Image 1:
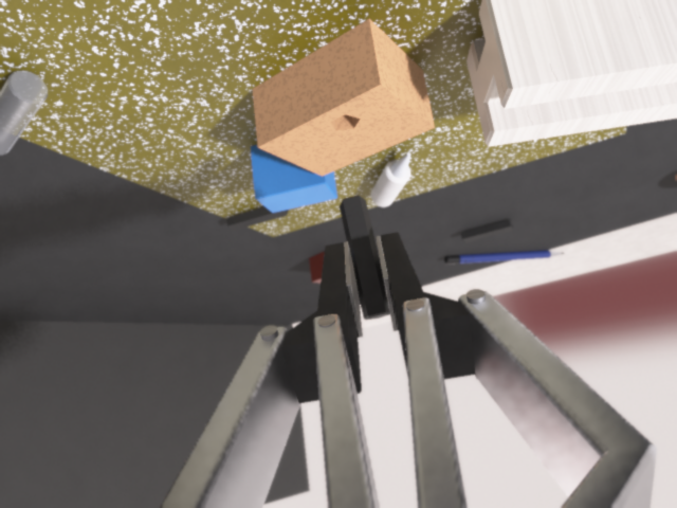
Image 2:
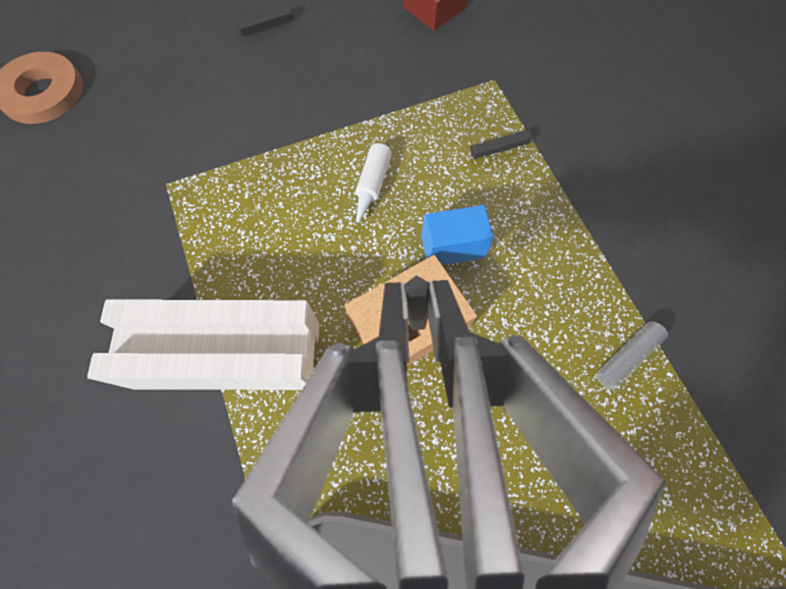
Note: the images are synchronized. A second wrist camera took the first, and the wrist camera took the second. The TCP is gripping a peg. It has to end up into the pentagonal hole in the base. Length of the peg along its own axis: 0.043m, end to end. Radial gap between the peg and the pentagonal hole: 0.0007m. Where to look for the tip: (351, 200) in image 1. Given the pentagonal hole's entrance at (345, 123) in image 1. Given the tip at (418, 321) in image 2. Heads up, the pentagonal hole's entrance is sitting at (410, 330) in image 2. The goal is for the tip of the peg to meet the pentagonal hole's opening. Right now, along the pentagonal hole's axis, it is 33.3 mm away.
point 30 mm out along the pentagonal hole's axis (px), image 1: (355, 195)
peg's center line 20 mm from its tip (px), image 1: (363, 253)
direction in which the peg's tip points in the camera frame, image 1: [-0.20, -0.95, 0.26]
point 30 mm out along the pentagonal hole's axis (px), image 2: (413, 314)
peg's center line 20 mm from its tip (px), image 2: (417, 307)
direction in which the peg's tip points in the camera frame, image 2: [0.06, 0.35, 0.93]
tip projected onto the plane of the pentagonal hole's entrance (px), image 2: (414, 338)
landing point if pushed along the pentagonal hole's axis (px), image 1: (339, 117)
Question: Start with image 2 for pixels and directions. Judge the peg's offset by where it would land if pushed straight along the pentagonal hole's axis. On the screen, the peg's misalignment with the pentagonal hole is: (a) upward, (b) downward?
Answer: (b) downward
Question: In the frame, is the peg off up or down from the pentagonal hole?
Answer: down
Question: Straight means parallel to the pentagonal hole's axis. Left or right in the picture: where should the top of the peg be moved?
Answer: Right
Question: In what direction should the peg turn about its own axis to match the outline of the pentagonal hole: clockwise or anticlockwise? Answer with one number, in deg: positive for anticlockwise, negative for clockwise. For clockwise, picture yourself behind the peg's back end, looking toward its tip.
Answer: 29
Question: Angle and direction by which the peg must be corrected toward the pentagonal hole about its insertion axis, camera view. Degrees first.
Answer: 29° counterclockwise
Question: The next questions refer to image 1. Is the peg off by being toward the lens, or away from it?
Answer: Toward the lens, 4.4 mm.
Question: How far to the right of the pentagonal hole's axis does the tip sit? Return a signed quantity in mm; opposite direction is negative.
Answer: -1.7
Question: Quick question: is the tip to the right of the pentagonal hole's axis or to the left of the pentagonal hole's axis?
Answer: left
